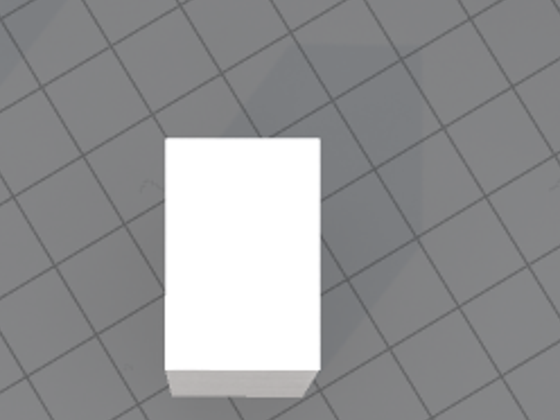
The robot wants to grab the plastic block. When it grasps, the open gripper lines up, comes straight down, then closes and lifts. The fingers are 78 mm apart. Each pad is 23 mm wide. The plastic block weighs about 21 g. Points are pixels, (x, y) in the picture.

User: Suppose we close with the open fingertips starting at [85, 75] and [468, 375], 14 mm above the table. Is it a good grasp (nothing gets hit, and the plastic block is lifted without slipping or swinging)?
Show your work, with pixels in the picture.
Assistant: Way in: clear.
The fingers overlap it by 16 mm from their tips.
Width at the pads: 34 mm
Once gripped, the pads press on it about 5° from head-on.
Weight: about 21 g
Center of mass: [239, 277], 10 mm horizontally from the middle of where it's gripped
The pads can hold that.
Answer: Yes
